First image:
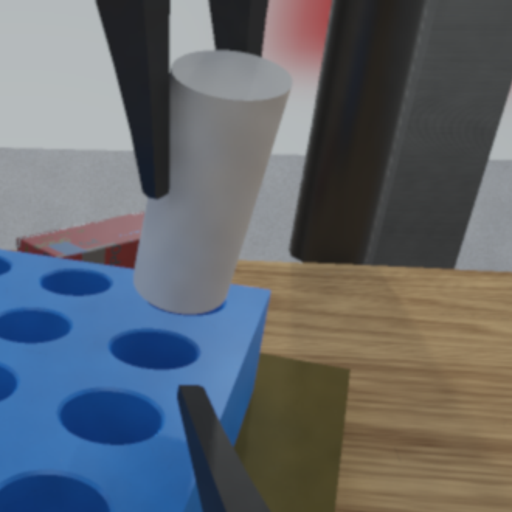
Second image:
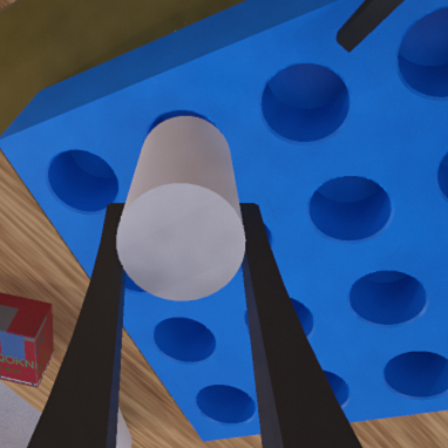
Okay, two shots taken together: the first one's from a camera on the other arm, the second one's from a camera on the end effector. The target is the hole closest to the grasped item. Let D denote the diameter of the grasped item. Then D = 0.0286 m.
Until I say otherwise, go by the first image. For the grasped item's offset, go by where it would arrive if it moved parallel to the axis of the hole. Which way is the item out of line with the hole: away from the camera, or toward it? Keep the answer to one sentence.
It is out of line toward the camera.
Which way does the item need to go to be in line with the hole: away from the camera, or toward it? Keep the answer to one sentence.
It needs to go away from the camera.
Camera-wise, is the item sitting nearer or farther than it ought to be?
nearer
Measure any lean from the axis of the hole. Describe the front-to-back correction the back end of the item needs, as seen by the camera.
Leaning away from the camera
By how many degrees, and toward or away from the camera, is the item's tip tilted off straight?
16 degrees, away from the camera.
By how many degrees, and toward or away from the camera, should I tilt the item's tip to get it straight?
16 degrees, toward the camera.
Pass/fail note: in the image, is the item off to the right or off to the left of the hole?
Off to the right
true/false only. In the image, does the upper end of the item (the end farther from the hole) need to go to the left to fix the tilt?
true
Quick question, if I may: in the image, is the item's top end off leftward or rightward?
It is off 6° rightward.
